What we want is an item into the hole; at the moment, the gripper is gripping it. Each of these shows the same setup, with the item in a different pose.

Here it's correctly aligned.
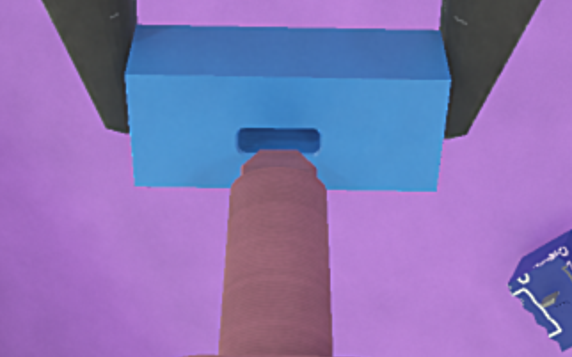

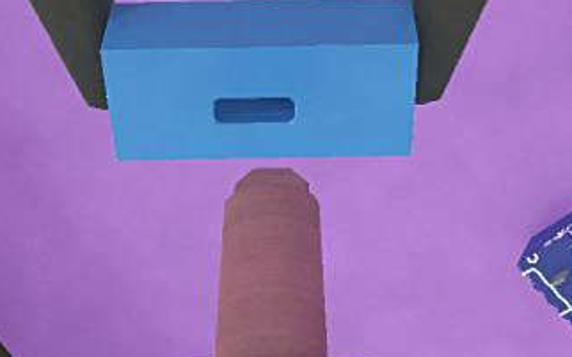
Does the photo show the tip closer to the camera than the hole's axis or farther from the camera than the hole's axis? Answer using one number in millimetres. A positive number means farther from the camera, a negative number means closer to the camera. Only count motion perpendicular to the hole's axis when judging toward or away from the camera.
4.4

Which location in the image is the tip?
(271, 172)

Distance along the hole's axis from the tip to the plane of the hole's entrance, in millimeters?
10.5 mm

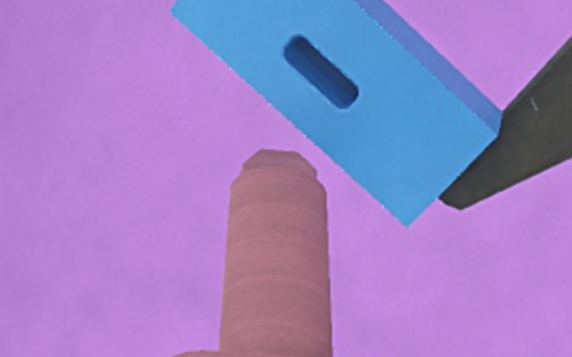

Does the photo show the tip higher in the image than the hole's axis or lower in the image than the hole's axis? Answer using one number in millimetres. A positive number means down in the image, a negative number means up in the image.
12.2

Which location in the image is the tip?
(279, 154)

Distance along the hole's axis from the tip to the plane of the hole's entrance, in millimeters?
Can't tell exactly when looking along the axis: probably 0 to 6 mm. A look from the side would settle it.

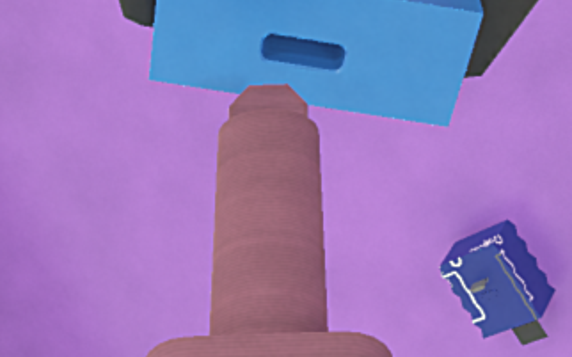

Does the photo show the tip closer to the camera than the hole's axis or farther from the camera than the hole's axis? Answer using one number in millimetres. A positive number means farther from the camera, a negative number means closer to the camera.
-0.6

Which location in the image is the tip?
(268, 88)

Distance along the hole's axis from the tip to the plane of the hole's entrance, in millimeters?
12.1 mm

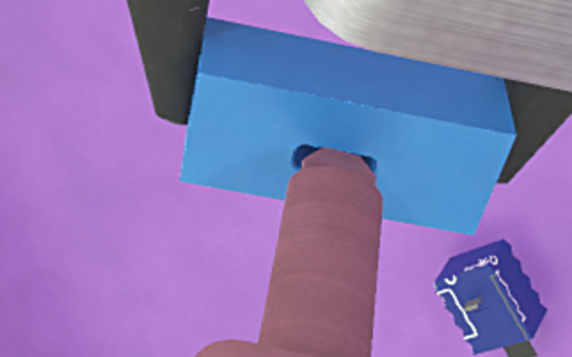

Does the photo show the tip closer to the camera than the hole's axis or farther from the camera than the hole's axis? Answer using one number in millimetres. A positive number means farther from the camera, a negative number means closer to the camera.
-2.2

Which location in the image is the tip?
(340, 155)

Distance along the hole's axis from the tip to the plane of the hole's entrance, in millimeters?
1.1 mm

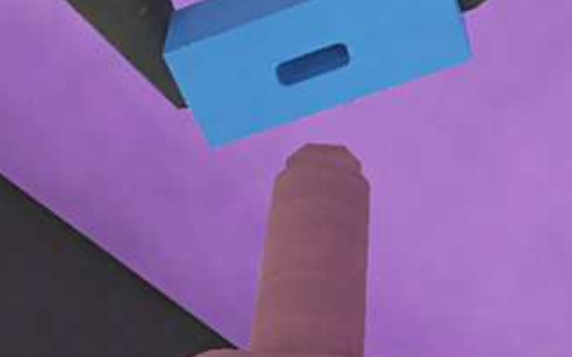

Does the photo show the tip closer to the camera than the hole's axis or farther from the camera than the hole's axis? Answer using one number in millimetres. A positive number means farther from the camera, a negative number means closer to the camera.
-0.4

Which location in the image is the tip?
(325, 148)

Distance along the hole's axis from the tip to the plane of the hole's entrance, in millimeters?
27.0 mm
